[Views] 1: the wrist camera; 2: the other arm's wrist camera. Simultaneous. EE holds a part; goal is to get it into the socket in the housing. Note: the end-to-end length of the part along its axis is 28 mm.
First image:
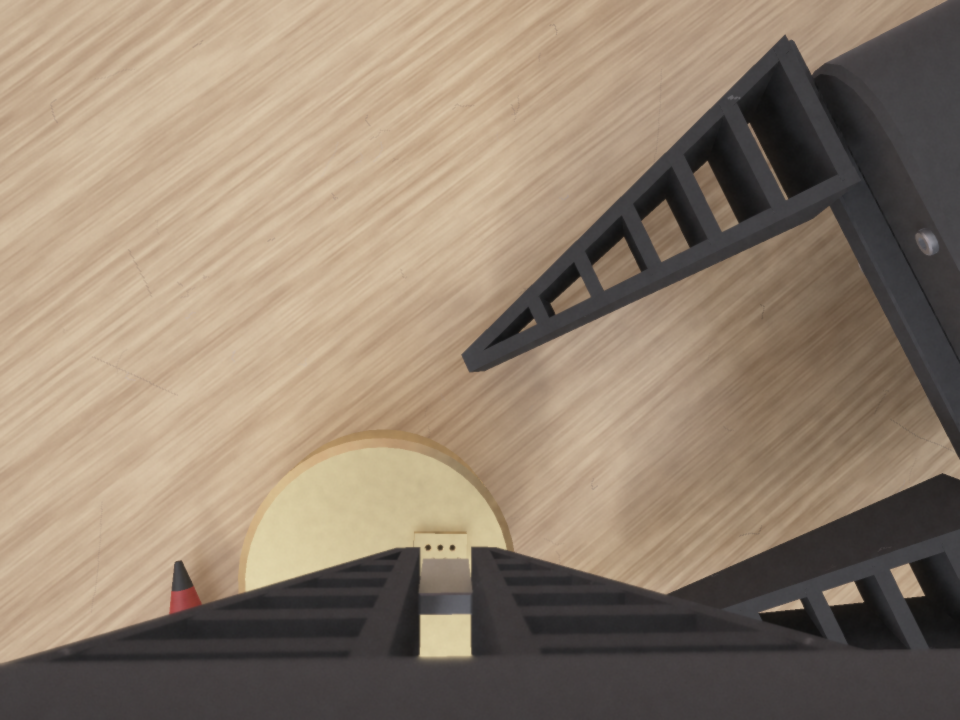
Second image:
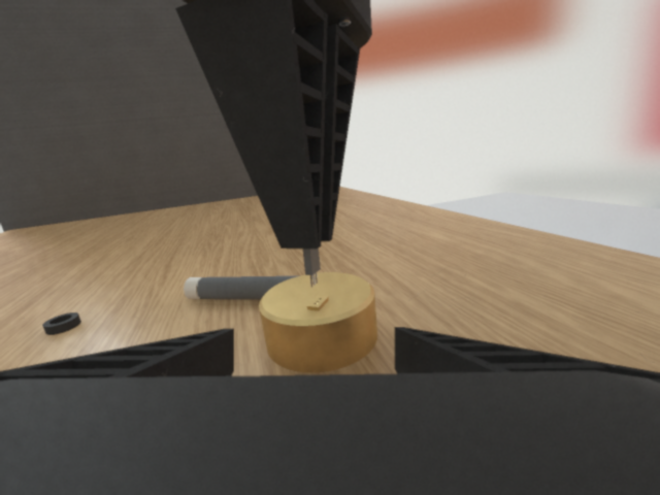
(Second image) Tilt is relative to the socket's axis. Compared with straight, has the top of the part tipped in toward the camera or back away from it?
It has tipped 3 degrees back away from the camera.

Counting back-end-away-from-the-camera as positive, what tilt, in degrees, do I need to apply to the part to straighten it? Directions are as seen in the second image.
-3 degrees
